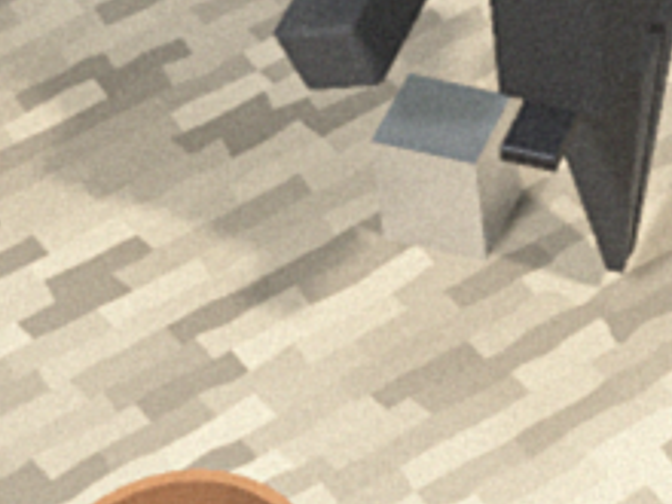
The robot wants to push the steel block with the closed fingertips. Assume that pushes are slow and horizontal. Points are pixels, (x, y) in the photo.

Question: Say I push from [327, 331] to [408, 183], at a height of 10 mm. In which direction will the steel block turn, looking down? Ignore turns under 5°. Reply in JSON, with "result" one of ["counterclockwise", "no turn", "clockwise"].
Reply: {"result": "clockwise"}

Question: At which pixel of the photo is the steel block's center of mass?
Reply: [447, 167]
